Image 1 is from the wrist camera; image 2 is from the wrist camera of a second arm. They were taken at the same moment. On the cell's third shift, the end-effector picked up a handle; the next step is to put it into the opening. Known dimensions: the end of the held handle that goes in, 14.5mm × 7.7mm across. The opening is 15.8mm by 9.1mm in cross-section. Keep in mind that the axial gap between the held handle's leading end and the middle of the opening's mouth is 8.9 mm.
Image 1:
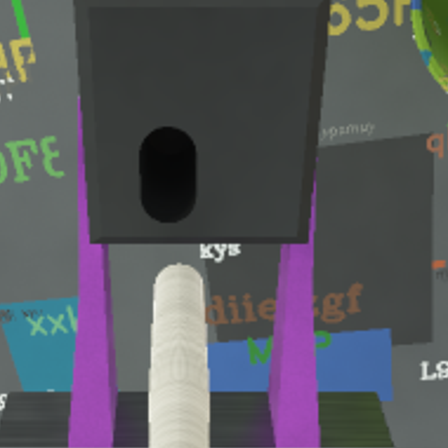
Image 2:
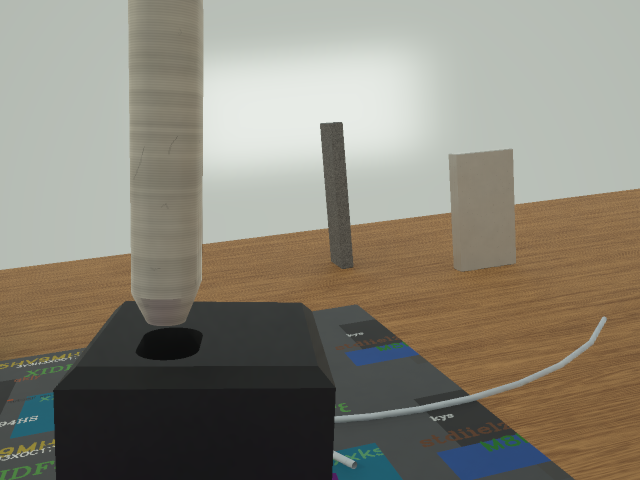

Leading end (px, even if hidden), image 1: (179, 294)
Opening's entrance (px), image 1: (168, 176)
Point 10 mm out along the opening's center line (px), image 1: (167, 199)
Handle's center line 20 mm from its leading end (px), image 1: (179, 357)
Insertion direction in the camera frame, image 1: [0.00, -0.60, 0.80]
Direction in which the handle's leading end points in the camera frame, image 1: [0.00, -0.60, 0.80]
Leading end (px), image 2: (168, 316)
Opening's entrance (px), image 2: (170, 342)
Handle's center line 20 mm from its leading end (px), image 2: (168, 156)
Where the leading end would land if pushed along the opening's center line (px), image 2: (168, 383)
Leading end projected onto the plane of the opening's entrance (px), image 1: (179, 270)

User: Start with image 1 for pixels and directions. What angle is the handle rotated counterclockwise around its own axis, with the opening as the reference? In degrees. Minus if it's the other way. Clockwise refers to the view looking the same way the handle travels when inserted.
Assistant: 0

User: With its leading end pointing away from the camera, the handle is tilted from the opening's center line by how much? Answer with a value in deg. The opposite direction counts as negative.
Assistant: 0

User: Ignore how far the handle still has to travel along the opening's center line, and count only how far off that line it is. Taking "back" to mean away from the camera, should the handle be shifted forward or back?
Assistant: forward

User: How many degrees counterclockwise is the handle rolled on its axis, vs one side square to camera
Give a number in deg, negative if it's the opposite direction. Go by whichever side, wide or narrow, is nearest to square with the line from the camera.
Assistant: 0
